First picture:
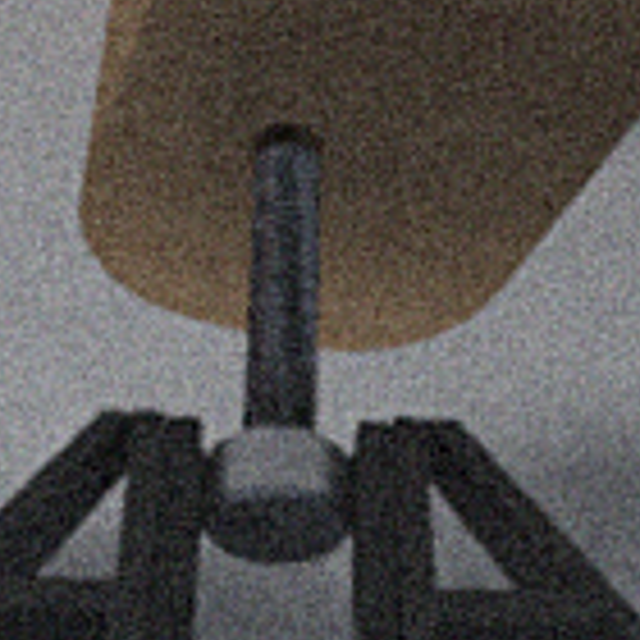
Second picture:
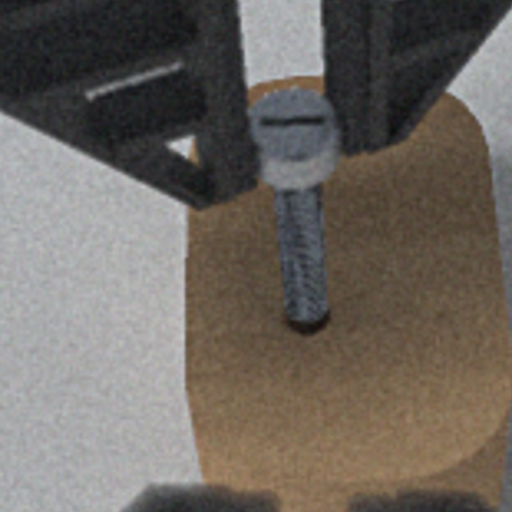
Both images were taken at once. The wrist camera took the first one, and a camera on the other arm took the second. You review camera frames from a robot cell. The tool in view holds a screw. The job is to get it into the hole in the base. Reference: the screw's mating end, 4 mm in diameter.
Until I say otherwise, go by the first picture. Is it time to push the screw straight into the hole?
Yes. It's lined up and straight, so guide it straight in.
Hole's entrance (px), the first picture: (288, 153)
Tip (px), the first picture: (288, 166)
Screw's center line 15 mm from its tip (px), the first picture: (281, 367)
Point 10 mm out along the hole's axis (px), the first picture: (284, 280)
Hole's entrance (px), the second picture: (307, 312)
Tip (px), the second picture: (306, 305)
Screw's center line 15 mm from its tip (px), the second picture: (298, 201)
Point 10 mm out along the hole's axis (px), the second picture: (302, 246)
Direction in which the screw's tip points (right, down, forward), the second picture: [0.04, 0.54, 0.84]
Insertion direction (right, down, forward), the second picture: [0.04, 0.54, 0.84]
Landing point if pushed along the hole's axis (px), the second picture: (306, 312)
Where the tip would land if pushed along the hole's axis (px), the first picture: (288, 153)
